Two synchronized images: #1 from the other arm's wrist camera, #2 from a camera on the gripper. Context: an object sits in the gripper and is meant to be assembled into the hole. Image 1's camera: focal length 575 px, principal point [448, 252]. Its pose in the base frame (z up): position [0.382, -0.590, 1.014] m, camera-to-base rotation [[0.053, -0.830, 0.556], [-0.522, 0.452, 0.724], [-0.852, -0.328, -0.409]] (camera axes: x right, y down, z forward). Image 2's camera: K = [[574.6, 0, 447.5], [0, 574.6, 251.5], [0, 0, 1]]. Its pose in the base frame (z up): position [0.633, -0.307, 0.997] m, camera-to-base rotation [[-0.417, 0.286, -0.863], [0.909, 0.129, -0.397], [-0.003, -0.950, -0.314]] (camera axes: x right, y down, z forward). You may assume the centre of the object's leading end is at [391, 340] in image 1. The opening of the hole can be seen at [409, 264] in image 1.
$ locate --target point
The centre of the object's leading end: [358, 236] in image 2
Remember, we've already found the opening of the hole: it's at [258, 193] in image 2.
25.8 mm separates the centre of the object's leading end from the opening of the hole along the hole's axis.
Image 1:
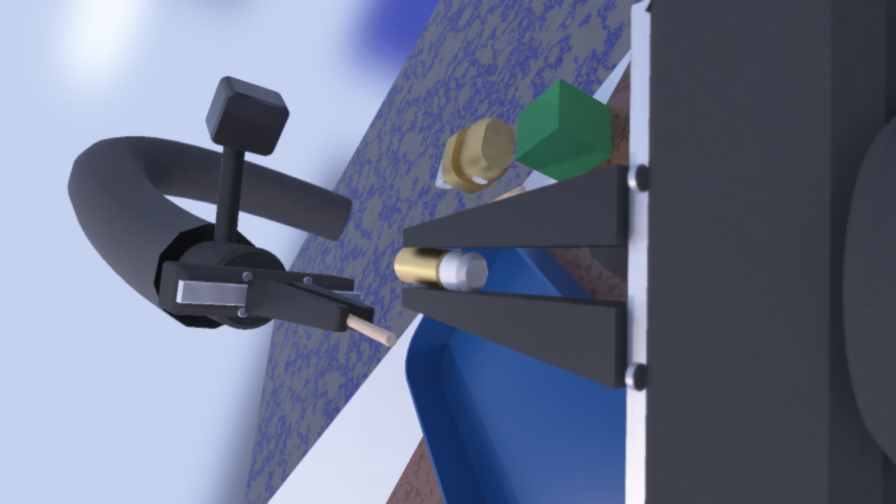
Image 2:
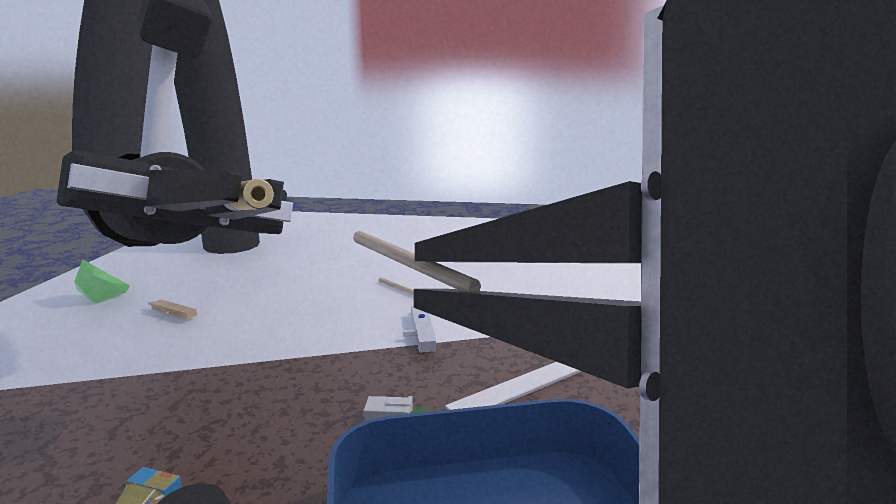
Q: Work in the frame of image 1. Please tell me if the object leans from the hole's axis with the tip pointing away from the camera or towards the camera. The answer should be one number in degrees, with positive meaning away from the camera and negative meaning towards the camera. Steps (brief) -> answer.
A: Tip at [391, 340]
30 mm back along its center line: [363, 326]
If it were straight, that would be at [351, 326]
The difference has a component of 11.7 px away from the camera
At about 2.19 px/mm, that's 11.7 / 2.19 = 5.3 mm
Its tail end leans asin(5.3 / 30) = 10° that way, so its tip points towards the camera
Answer: -10
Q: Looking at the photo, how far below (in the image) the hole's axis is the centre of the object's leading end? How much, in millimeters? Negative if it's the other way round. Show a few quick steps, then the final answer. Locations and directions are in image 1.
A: Tip at [391, 340], hole at [409, 264]
Gap along the axis ≈ 25.8 mm
Pushed straight in, it lands at [434, 355]
Its miss has a component of 82.0 px down in the image
Scale that way ≈ 3.24 px/mm
Offset = 82.0 / 3.24 = 25.3 mm
Answer: 25.3
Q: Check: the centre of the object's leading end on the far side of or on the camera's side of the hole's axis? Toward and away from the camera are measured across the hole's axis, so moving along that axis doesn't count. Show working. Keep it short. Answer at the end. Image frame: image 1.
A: Image 1: tip at [391, 340], hole at [409, 264]
Image 2: tip at [358, 236], hole at [258, 193]
Let g be the gap along the axis, d the offset away from image 1's camera, and s the offset downward in image 1
s ≈ 25.3 mm
In image 1 it looks 2.3 mm out along the axis: 0.56 g - 0.82 d + 0.11 s = 2.3
In image 2 it looks 19.5 mm across the axis (down is positive): 1.0 d + 0.06 s = 19.5
Solving: g = 25.5 mm, d = 18.0 mm
Answer: far side
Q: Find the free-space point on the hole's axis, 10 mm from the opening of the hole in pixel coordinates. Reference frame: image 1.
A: [391, 261]
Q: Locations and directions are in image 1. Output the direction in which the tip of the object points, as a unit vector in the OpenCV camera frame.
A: [0.46, 0.04, -0.89]
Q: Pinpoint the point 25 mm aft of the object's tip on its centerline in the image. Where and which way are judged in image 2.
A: [393, 252]
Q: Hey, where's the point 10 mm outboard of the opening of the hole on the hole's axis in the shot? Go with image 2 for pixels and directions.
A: [268, 192]
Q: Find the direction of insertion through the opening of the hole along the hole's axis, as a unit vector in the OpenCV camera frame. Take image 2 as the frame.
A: [-0.59, -0.04, 0.81]
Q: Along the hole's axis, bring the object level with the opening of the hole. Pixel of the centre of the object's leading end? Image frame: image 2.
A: [328, 235]
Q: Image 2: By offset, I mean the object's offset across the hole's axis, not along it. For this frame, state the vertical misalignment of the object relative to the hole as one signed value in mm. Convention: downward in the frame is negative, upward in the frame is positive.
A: -16.5 mm
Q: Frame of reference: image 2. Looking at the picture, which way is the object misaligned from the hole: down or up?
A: Down
